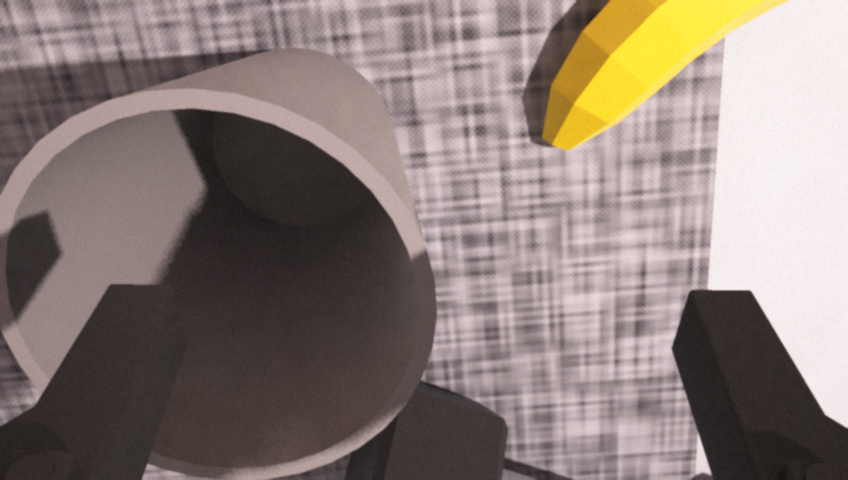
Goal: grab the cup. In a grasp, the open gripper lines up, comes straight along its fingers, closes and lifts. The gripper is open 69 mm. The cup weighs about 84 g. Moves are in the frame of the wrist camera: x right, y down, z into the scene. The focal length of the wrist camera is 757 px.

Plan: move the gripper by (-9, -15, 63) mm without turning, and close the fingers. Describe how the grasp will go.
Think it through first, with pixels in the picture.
Open fingertips: (232, 217) and (543, 220)
Their height above the table: 79 mm
Way in: clear.
The fingers overlap it by 28 mm from their tips.
Width at the pads: 7 mm
Once gripped, the pads press on it head-on.
Weight: about 84 g
Center of mass: (269, 202)
The pads can hold that.
Answer: It's held firmly, and lifts cleanly.

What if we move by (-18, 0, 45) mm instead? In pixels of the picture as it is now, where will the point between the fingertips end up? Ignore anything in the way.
(335, 295)

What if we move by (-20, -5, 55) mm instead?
(332, 269)

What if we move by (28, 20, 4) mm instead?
(626, 459)

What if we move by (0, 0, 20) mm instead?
(428, 306)

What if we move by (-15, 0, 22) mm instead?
(341, 305)

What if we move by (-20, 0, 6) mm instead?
(291, 314)

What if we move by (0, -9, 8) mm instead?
(430, 255)
